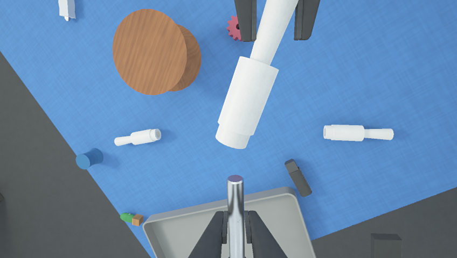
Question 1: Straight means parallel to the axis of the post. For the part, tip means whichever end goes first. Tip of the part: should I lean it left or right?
Right.

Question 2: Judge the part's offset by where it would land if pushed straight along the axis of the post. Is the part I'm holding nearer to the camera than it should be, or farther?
It's farther than it should be.

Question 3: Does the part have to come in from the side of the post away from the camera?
Yes

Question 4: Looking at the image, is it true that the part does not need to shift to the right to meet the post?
No

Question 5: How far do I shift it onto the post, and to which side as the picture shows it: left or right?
1.7 mm to the right
